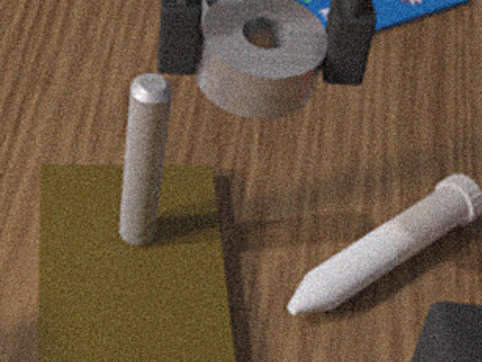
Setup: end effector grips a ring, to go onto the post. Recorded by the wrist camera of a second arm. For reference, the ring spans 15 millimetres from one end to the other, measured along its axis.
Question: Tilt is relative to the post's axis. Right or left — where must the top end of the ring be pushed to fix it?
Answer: It must be pushed to the left.
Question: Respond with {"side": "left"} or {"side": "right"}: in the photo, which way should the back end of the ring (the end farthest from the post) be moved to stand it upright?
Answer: {"side": "left"}
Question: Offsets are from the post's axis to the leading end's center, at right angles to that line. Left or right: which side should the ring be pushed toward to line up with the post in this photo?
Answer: left
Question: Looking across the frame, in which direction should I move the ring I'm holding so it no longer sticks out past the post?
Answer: To the left.
